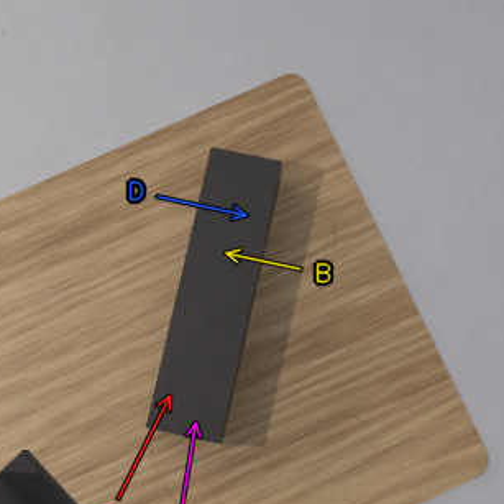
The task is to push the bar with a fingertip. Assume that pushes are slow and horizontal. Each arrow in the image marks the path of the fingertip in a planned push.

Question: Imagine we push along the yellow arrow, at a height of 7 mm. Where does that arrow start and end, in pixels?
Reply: From [300, 269] to [226, 253]

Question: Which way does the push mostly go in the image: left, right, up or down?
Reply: left

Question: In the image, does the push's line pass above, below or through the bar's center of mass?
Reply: Above it

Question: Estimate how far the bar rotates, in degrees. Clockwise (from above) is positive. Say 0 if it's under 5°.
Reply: -25
